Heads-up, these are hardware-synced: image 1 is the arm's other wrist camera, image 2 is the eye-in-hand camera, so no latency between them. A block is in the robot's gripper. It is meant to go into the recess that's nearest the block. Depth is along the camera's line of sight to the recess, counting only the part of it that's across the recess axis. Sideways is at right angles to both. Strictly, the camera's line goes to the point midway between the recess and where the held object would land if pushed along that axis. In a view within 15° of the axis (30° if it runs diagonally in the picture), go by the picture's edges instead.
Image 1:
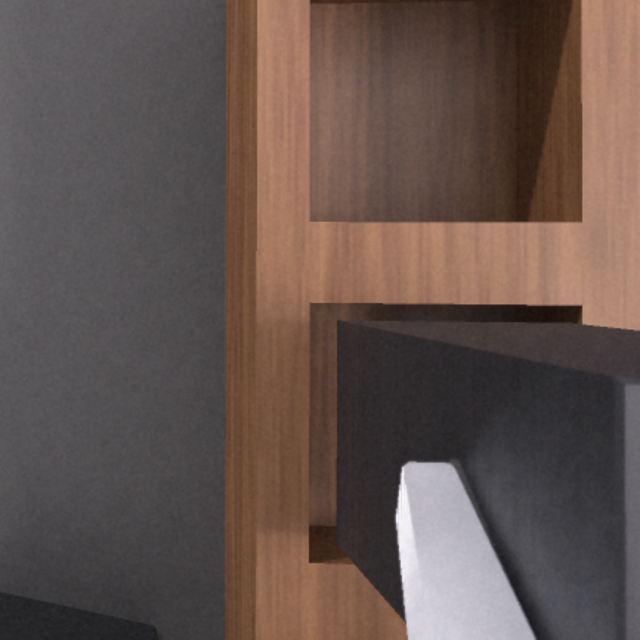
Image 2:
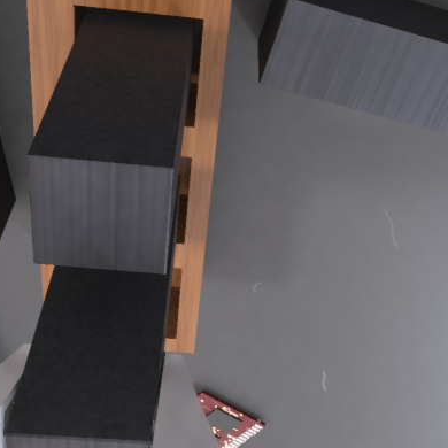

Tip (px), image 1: (452, 434)
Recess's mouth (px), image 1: (444, 435)
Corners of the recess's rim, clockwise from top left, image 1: (309, 302), (582, 305), (583, 572), (309, 562)
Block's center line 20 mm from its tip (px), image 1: (508, 460)
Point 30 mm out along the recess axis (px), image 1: (533, 477)
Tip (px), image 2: (131, 207)
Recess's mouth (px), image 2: (132, 197)
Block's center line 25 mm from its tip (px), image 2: (119, 272)
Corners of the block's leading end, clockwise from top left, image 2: (83, 165), (181, 173), (175, 246), (84, 239)
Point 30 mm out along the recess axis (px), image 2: (117, 274)
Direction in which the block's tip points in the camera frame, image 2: [-0.02, -0.58, 0.82]
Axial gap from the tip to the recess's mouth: 3.5 mm
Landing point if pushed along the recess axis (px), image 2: (133, 199)
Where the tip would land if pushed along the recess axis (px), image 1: (443, 430)

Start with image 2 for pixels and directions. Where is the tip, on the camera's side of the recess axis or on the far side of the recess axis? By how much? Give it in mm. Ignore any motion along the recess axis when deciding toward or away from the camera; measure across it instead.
0.6 mm to the far side

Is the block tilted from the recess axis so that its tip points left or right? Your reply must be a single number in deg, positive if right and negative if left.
0

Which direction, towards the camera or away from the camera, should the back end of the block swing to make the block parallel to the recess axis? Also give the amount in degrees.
0°
